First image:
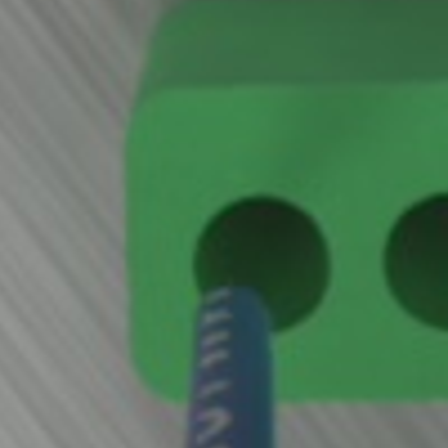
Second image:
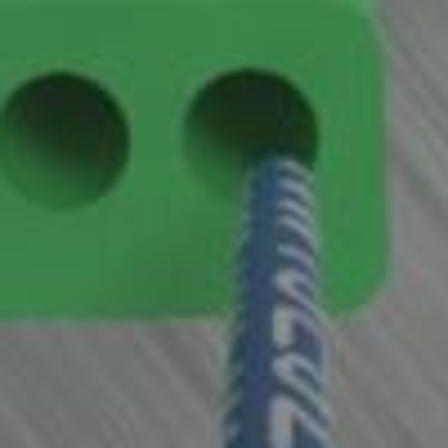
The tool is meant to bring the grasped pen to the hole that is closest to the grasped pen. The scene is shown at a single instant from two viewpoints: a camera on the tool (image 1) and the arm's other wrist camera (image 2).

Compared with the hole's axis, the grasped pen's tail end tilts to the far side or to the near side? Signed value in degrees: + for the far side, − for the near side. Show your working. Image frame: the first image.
If it were straight, the grasped pen would be seen about 20° from end-on
It's seen about 20° from end-on
Its tail end leans 20 - 20 = 0°
Answer: 0
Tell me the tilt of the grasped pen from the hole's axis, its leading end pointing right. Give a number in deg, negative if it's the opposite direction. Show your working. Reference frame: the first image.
Leading end at [232, 281]
30 mm back along its center line: [230, 412]
If it were straight, that would be at [230, 412]
The difference has a component of 0.2 px right
At about 11.78 px/mm, that's 0.2 / 11.78 = 0.0 mm
Its tail end leans asin(0.0 / 30) = 0° that way
Answer: 0
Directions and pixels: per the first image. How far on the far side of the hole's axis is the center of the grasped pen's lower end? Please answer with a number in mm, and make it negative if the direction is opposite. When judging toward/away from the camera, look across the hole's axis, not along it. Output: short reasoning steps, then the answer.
The first image: leading end at [232, 281], hole at [261, 264]
The second image: leading end at [279, 156], hole at [250, 137]
Let g be the gap along the axis, d the offset away from the first image's camera, and s the offset to the right in the first image
s ≈ -3.1 mm
In the first image it looks 1.5 mm out along the axis: 0.34 g + 0.94 d + 0.02 s = 1.5
In the second image it looks 1.6 mm out along the axis: 0.32 g - 0.95 d + 0.07 s = 1.6
Solving: g = 5.1 mm, d = -0.2 mm
Answer: -0.2
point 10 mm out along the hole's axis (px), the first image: [263, 300]
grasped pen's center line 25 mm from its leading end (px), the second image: [278, 254]
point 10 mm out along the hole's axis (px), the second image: [248, 170]
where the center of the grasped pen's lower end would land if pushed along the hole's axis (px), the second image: [279, 139]
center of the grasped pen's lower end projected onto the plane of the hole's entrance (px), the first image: [232, 263]
